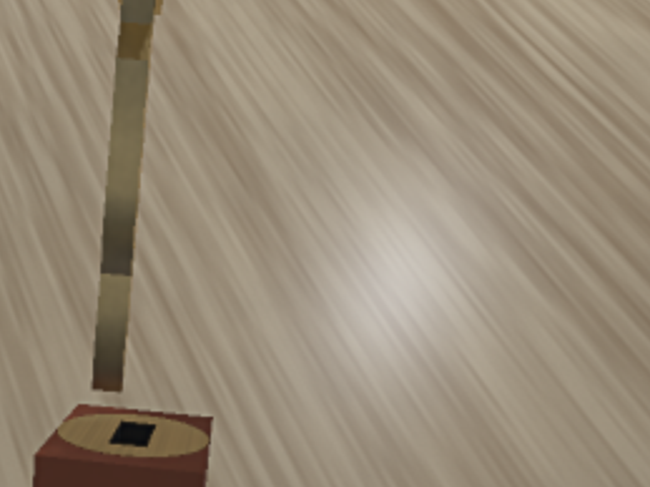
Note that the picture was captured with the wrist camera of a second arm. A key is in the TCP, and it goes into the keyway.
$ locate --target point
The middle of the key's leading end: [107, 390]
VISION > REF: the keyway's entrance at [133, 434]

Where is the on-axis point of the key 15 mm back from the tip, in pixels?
[122, 200]
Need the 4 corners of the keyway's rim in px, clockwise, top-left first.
[121, 421], [156, 425], [147, 448], [107, 444]
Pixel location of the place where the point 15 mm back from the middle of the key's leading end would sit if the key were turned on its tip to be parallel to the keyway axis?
[119, 197]
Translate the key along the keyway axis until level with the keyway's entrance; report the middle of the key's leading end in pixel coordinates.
[104, 430]
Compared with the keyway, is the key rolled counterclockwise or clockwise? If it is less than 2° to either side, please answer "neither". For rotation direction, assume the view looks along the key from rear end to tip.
counterclockwise
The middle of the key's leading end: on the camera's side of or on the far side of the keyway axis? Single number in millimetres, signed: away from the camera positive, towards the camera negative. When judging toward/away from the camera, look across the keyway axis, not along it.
0.5
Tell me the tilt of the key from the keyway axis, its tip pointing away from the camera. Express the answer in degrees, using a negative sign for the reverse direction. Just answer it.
-9
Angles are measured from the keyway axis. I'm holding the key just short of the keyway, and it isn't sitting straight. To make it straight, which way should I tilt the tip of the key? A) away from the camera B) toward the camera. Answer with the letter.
A
